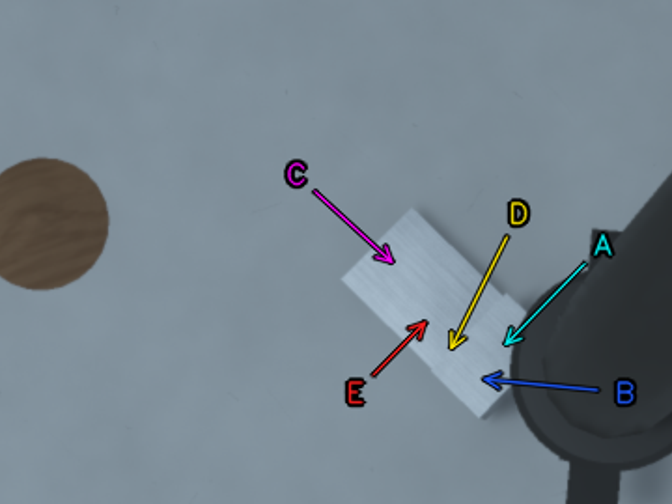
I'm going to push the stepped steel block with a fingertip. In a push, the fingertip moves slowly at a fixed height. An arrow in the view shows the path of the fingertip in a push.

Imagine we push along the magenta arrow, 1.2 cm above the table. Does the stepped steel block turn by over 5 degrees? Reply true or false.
false
